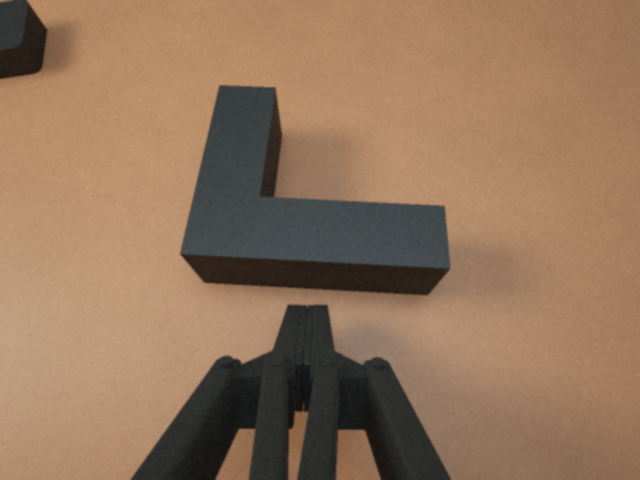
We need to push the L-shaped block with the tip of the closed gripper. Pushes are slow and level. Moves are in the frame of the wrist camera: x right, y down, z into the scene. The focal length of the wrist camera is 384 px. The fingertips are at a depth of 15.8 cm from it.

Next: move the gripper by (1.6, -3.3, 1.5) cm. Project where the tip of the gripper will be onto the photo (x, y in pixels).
(344, 245)

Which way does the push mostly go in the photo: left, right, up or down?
up

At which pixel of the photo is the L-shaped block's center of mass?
(287, 212)

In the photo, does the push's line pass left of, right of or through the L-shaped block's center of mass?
Right of it

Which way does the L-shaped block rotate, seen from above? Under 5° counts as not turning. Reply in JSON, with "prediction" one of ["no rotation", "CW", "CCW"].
{"prediction": "CCW"}
